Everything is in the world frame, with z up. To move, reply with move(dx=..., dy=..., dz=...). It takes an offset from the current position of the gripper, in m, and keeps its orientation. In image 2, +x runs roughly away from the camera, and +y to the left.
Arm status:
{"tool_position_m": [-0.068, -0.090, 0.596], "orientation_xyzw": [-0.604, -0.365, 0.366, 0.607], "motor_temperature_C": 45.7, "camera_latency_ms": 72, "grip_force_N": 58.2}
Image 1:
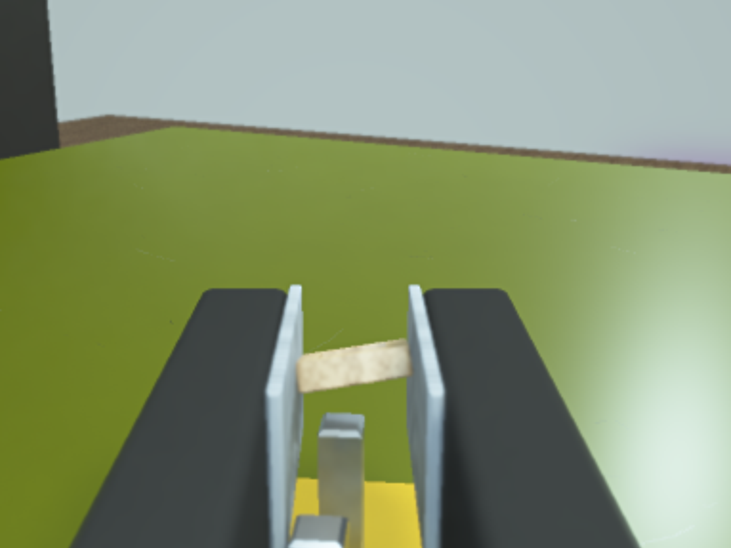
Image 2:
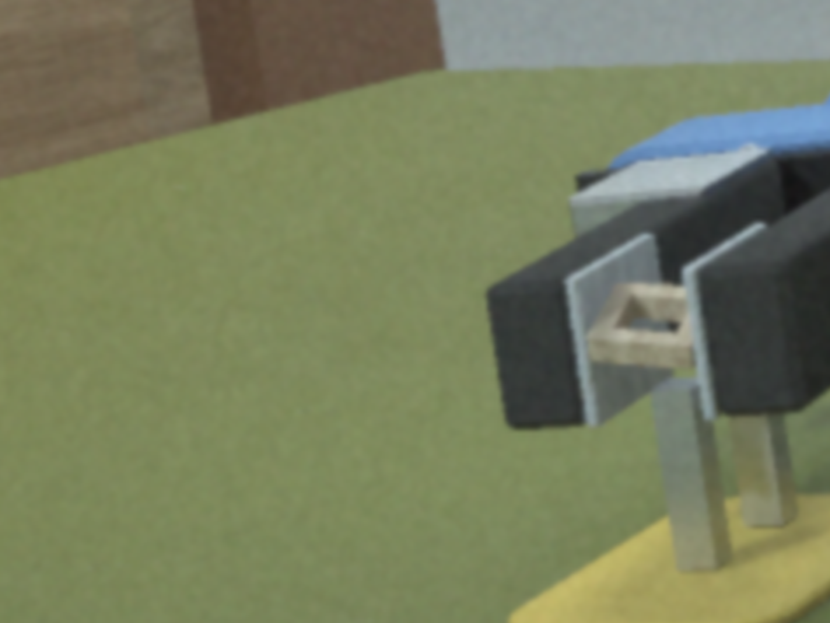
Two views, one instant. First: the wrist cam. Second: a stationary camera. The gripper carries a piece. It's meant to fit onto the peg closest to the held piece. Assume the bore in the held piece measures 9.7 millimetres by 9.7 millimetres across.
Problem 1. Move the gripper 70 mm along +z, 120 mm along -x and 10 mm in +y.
move(dx=-0.120, dy=0.010, dz=0.070)

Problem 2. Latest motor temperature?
45.7 C
